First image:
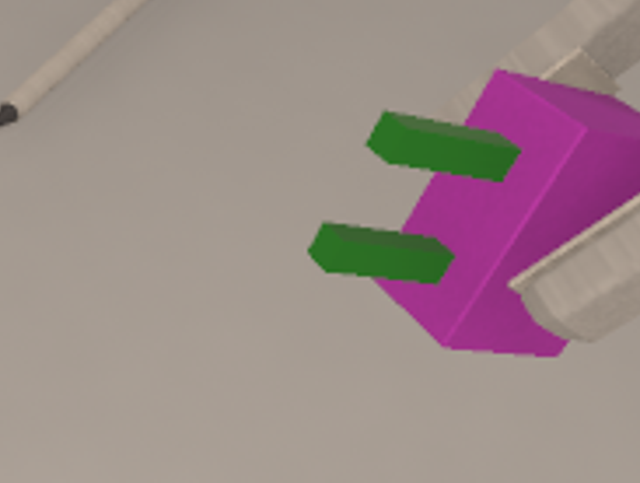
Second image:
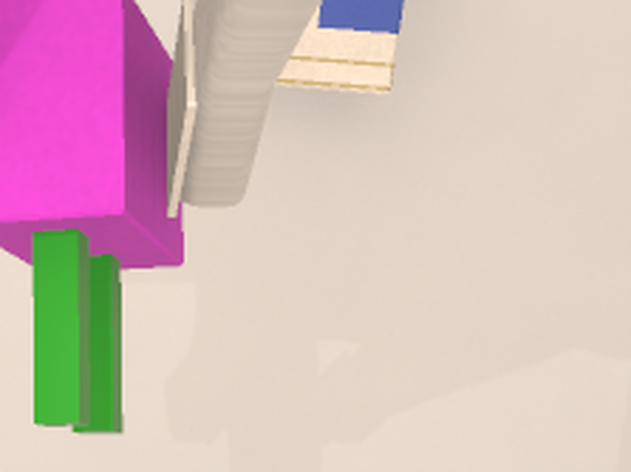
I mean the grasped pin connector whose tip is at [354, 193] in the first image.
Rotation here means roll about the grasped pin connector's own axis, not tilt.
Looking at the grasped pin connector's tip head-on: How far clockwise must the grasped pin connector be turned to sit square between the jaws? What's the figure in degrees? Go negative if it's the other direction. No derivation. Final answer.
15.6
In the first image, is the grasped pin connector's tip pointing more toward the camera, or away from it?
toward
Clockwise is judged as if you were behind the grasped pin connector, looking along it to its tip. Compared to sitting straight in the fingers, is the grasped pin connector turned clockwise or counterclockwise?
clockwise
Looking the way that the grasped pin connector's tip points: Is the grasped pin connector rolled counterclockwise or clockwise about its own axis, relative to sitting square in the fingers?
clockwise
